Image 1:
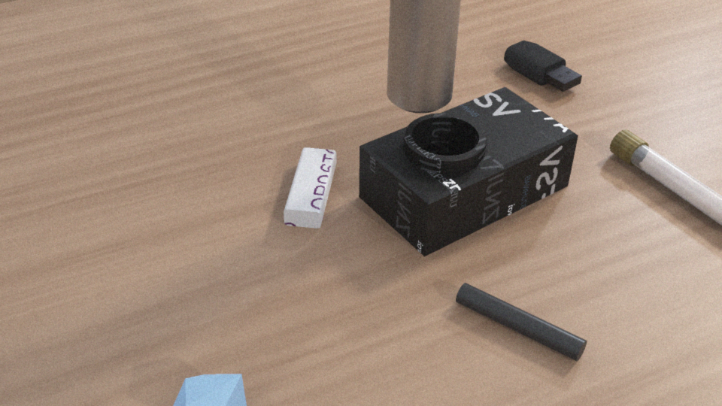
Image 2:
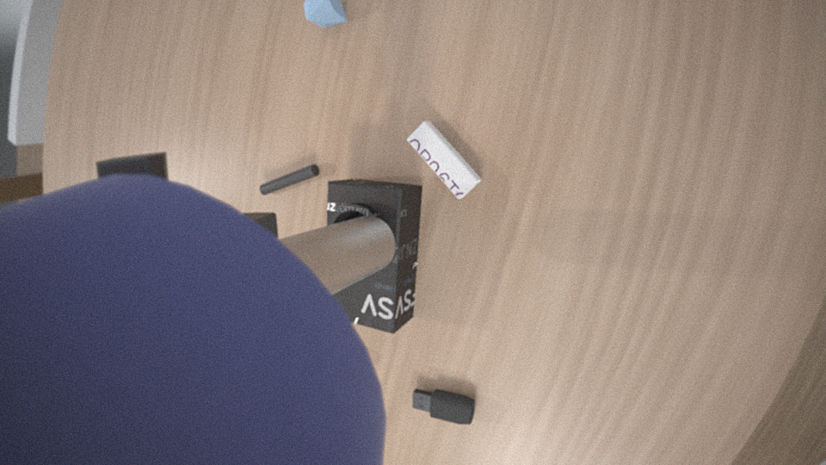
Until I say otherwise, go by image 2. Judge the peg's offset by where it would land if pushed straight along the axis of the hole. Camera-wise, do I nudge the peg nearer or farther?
farther
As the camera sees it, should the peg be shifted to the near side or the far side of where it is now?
the far side
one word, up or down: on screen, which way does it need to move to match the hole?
up
